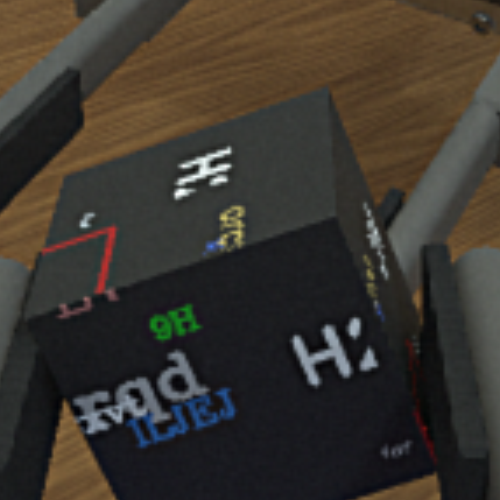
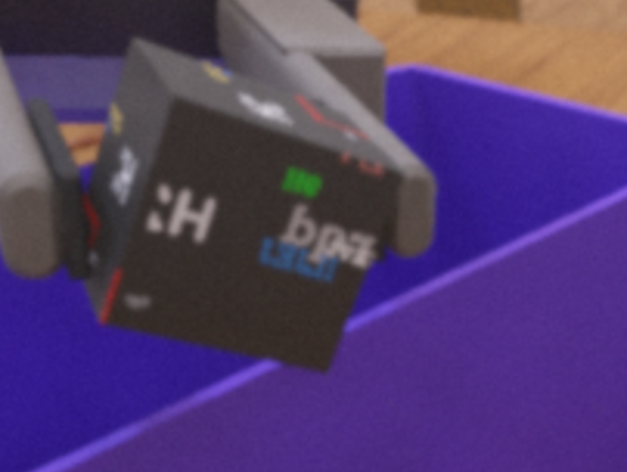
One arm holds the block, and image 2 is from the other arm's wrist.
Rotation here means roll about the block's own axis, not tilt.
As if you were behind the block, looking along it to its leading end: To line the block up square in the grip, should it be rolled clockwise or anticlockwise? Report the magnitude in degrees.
20° clockwise

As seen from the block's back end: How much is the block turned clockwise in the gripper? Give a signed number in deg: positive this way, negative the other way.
-20

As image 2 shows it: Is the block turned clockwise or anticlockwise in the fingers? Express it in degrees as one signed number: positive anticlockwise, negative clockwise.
-20

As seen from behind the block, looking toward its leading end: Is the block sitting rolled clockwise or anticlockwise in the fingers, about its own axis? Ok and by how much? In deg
20° anticlockwise
